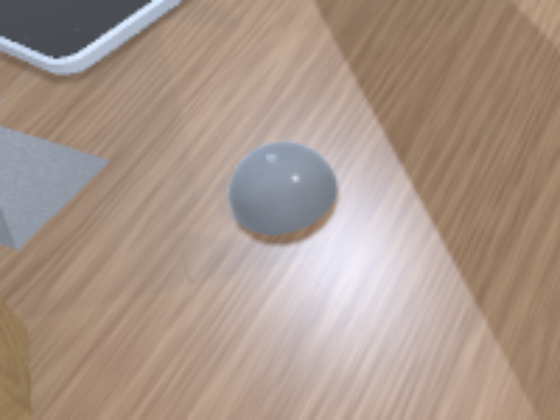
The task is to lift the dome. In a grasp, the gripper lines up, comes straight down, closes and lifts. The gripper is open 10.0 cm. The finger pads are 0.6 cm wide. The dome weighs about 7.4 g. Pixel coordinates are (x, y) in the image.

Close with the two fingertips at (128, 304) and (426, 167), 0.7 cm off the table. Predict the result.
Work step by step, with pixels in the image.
Way in: clear.
Between the pads: nothing. They close 0.3 cm to the side of it.
Answer: The fingers miss it, and close on air.
